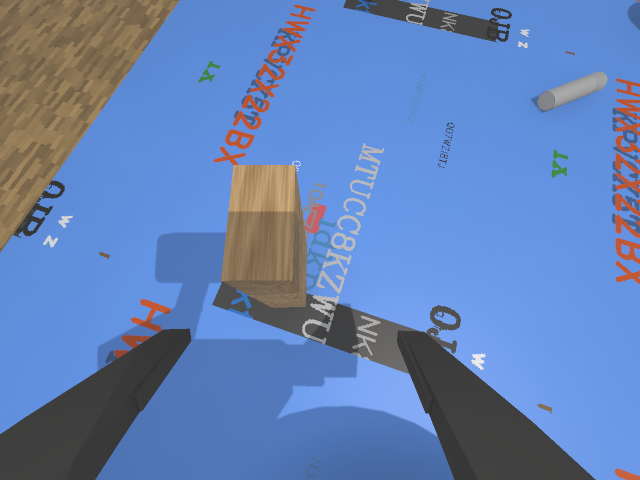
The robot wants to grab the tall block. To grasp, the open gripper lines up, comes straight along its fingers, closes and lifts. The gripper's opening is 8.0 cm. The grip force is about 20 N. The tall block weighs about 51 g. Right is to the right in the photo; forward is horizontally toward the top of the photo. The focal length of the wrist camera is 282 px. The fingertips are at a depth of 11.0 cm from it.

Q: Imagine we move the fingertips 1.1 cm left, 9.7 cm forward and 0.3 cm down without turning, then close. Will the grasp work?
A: No.

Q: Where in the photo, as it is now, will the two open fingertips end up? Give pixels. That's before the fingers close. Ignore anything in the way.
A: (199, 131) and (357, 132)

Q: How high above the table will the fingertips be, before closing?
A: 6.3 cm

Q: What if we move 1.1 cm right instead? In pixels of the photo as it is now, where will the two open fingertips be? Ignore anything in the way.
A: (219, 334) and (425, 336)

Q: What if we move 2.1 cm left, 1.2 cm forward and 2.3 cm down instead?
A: (171, 308) and (338, 309)
